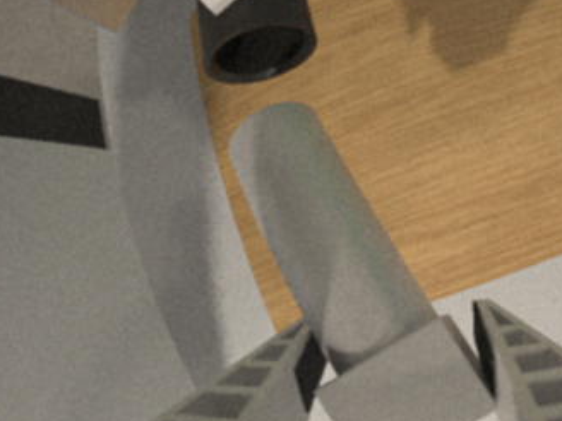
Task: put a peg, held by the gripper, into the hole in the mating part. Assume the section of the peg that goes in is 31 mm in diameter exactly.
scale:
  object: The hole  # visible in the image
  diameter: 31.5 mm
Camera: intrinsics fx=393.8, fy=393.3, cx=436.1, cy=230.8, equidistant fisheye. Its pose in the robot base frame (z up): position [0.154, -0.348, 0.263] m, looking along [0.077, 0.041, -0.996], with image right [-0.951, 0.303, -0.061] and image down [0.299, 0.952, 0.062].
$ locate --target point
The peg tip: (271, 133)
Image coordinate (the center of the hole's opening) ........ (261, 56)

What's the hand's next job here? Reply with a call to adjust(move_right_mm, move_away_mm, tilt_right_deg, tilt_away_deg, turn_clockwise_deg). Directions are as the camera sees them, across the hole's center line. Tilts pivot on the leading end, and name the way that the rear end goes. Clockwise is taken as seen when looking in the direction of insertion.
adjust(2.0, -1.4, -10, 19, 0)
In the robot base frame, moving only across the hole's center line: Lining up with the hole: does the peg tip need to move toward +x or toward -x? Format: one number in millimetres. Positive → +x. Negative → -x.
-2
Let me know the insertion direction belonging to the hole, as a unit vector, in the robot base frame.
[0.00, -1.00, -0.01]
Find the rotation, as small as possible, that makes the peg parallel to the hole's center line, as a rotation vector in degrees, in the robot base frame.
[-13, 0, -16]
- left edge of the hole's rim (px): (216, 68)
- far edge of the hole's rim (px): (264, 75)
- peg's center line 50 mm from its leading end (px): (341, 267)
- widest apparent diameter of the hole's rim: 93 px
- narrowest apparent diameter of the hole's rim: 44 px
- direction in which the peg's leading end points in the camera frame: [-0.53, -0.82, 0.21]
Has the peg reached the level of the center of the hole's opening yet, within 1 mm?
no
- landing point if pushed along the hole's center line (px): (255, 59)
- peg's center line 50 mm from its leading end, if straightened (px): (315, 284)
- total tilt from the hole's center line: 21°
